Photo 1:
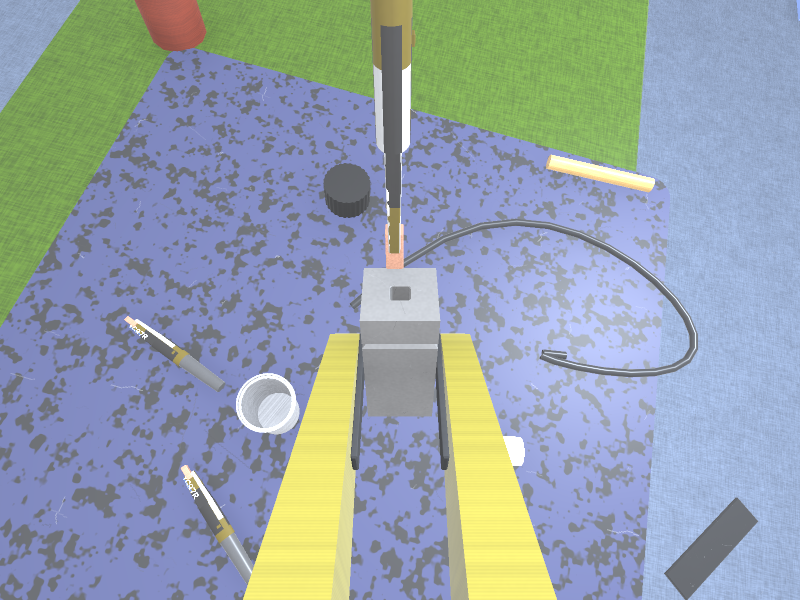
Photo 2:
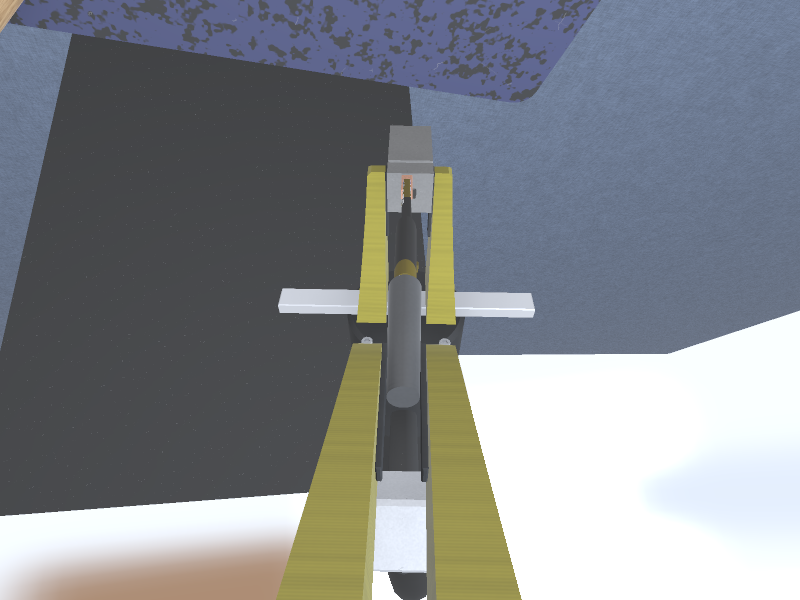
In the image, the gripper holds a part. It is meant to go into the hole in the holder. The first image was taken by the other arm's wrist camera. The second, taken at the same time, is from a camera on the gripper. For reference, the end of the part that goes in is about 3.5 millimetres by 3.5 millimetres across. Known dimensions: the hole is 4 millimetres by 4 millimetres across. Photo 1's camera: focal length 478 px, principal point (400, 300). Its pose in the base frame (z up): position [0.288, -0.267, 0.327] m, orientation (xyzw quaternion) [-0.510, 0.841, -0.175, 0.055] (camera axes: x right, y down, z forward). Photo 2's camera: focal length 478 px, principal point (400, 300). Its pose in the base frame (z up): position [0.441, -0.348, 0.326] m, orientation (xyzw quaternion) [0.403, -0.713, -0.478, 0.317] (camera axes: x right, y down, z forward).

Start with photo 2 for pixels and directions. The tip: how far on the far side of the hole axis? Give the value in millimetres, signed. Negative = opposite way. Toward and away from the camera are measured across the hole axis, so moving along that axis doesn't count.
-6.6
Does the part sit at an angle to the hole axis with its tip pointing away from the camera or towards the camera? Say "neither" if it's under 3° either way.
neither
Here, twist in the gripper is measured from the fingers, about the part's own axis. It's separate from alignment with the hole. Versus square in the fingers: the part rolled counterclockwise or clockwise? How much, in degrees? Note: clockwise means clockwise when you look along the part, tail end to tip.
0°
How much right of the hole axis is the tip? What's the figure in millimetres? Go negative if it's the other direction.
-1.0
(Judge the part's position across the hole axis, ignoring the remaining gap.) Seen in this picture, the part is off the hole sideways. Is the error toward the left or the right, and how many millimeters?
Toward the left, 1.0 mm
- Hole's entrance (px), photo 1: (399, 293)
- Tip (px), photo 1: (394, 263)
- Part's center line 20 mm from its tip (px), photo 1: (393, 177)
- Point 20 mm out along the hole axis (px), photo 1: (399, 208)
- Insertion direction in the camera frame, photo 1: [0.00, 0.71, 0.71]
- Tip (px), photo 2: (406, 179)
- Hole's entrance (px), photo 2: (409, 193)
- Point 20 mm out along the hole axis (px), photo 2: (409, 229)
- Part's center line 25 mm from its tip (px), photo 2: (406, 226)
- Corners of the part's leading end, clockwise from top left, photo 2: (401, 174), (412, 174), (412, 184), (401, 184)
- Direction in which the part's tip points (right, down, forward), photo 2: [0.02, -0.71, 0.70]
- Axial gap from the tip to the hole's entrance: 2.1 mm
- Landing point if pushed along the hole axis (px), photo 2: (407, 176)
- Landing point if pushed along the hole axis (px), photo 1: (394, 271)
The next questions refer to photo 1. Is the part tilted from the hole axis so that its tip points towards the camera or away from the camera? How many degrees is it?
0°
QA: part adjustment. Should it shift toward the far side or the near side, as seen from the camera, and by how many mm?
Near side, 6.6 mm
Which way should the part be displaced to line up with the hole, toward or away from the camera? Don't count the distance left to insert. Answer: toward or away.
toward
